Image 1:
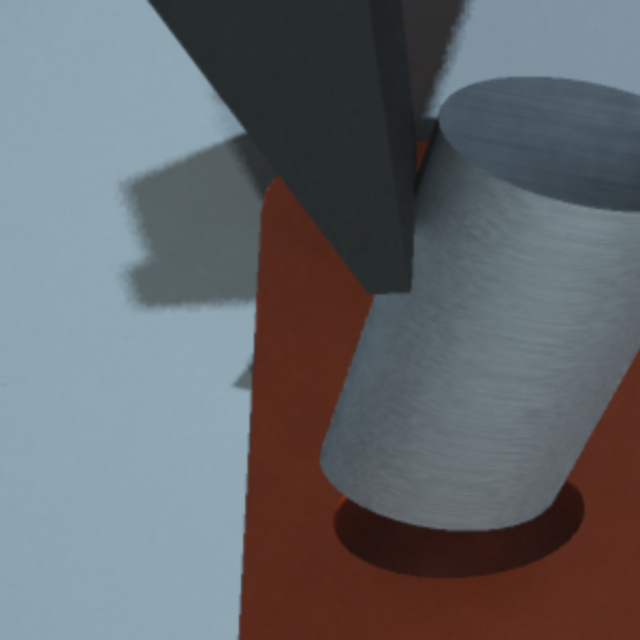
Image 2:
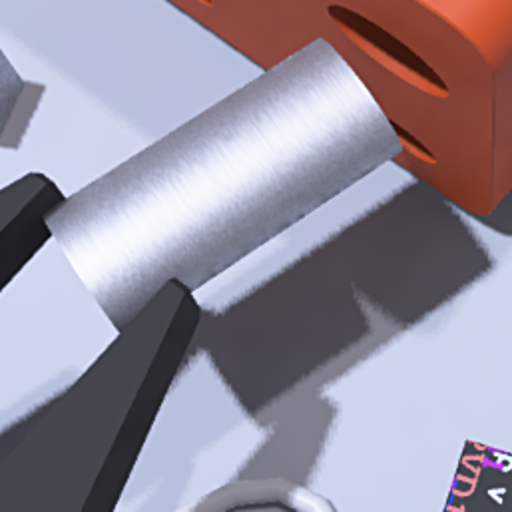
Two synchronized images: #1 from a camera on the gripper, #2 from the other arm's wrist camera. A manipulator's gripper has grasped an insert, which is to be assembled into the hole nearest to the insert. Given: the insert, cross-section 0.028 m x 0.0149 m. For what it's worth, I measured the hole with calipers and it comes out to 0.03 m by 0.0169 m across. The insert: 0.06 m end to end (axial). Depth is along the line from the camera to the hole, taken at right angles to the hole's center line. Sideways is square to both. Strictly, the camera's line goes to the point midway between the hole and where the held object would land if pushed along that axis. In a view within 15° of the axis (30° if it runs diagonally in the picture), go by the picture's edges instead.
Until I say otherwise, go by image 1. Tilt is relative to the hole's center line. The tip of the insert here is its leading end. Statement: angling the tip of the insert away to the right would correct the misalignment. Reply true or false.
true
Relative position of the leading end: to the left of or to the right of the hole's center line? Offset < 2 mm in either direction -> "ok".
ok
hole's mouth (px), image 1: (459, 513)
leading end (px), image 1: (440, 471)
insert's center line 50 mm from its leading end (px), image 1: (559, 211)
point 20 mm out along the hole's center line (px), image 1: (449, 427)
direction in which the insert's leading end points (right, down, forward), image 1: [-0.29, 0.58, 0.76]
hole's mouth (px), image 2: (387, 51)
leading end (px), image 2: (360, 93)
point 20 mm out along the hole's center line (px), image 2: (321, 126)
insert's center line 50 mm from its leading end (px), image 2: (131, 242)
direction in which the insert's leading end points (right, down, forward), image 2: [0.80, -0.54, 0.25]
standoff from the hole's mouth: 10.3 mm
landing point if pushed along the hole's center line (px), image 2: (394, 55)
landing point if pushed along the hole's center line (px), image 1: (446, 513)
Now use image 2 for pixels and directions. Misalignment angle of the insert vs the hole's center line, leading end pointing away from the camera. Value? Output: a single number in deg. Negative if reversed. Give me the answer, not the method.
-6
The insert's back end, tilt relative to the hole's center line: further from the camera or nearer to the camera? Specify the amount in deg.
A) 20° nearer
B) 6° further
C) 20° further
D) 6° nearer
B
